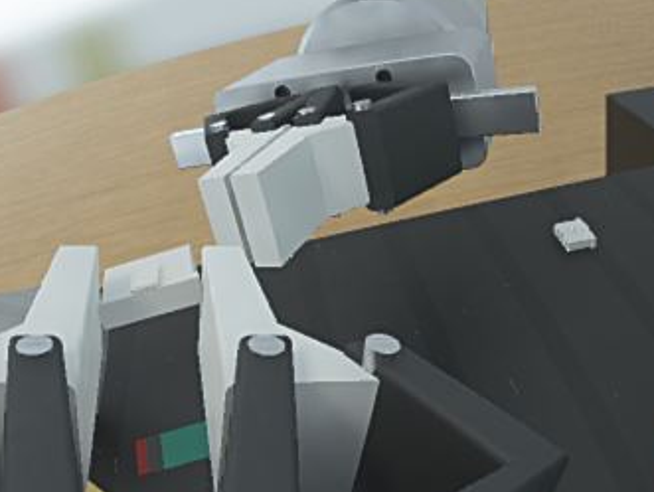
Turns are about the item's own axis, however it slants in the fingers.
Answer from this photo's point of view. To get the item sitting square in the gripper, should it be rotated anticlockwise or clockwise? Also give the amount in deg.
Clockwise, 18°
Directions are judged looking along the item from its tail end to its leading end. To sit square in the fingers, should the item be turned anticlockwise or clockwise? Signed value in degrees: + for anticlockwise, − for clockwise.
-18
